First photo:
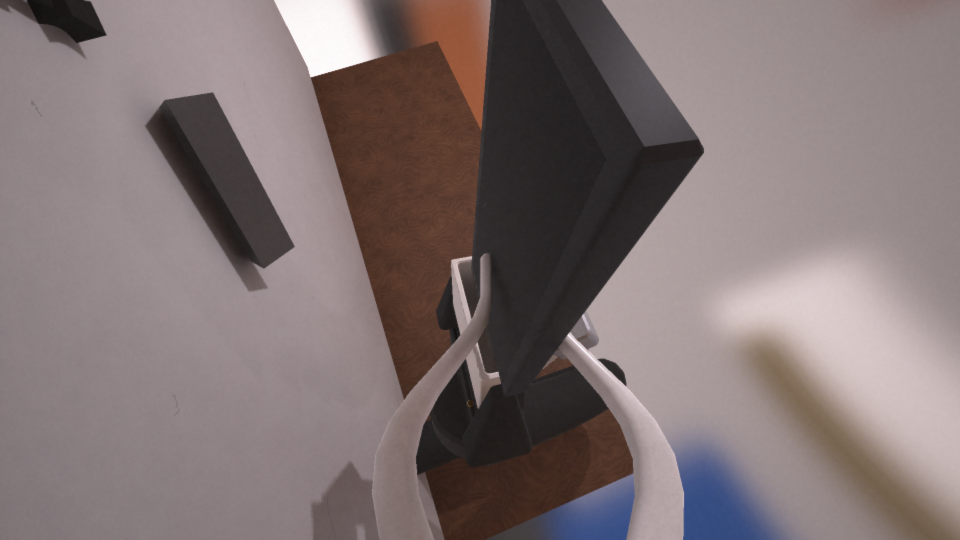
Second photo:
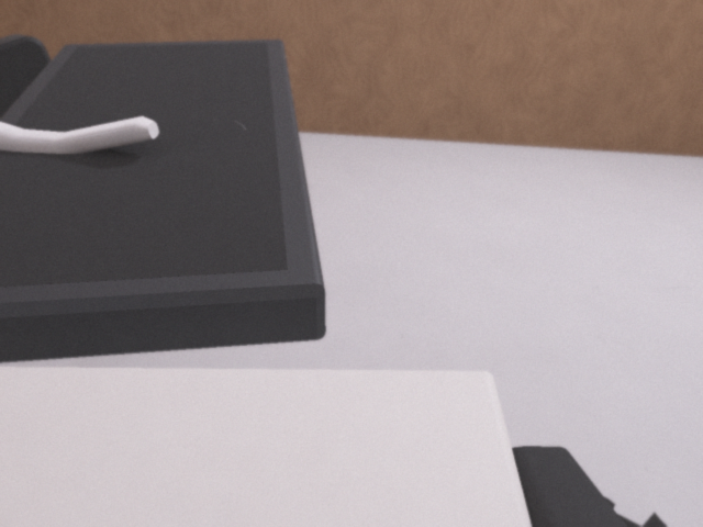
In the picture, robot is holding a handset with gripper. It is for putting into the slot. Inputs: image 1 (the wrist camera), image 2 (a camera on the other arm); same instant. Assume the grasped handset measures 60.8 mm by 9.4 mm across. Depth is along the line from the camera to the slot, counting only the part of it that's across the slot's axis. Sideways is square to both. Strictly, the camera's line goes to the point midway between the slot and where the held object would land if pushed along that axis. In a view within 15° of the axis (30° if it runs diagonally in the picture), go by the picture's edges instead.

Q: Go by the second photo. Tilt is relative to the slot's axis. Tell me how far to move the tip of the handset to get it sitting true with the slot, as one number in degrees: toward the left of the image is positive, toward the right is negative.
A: 7°

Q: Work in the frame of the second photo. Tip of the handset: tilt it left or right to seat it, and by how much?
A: Left by 7°

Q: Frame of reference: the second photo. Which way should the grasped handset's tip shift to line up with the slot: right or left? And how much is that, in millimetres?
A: 14.8 mm right

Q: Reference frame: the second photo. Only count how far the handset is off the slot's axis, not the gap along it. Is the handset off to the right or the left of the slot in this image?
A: The left

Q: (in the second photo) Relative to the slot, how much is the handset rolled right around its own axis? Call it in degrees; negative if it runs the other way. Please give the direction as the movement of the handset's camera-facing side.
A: 0

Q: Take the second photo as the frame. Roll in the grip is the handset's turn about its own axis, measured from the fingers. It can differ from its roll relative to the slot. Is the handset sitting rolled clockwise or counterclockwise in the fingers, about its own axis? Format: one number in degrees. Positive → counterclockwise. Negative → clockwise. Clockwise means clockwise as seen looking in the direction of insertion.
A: 13
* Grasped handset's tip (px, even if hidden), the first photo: (496,324)
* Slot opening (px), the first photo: (480,310)
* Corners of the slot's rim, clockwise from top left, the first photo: (456,262), (476,259), (509,368), (485,373)
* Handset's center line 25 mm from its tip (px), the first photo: (502,300)
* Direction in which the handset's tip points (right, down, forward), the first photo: [-0.06, 0.49, 0.87]
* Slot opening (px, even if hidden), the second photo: (189,421)
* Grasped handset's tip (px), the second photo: (88,334)
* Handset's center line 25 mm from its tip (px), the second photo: (119,237)
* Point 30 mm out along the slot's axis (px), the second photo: (229,278)
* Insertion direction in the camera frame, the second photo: [-0.01, 0.53, -0.85]
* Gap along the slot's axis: 12.1 mm
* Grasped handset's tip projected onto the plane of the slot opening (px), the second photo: (53,400)
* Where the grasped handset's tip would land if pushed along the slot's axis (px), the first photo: (494,337)

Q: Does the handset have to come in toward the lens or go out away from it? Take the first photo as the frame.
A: out

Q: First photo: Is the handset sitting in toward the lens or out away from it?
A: in
